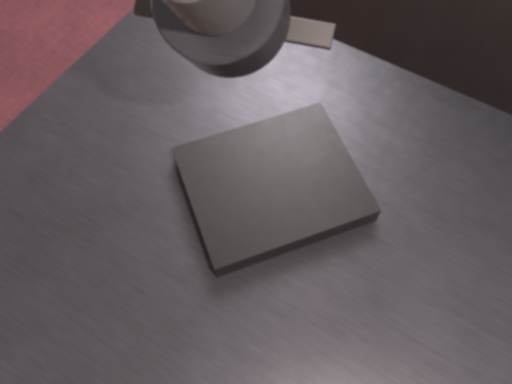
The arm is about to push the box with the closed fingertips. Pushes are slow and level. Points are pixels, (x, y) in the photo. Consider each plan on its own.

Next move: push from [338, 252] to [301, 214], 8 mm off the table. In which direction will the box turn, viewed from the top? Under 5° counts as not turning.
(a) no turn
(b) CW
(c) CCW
a

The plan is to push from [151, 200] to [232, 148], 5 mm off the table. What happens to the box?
It slides, and turns clockwise by about 25° (seen from above).

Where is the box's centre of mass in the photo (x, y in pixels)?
[272, 183]
